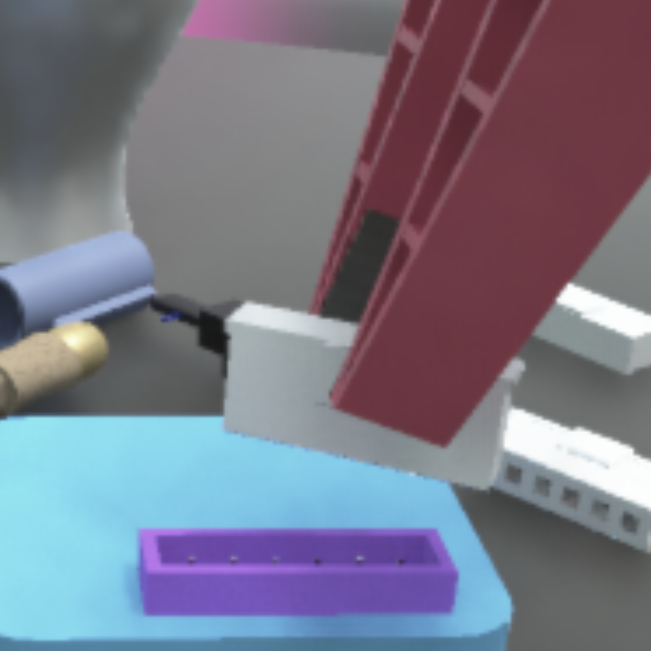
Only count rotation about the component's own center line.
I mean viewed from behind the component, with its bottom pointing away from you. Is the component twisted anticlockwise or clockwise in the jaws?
clockwise
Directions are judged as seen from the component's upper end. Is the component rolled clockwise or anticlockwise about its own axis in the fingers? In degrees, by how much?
clockwise, 27 degrees
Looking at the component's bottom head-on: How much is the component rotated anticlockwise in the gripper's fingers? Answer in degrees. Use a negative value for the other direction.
27
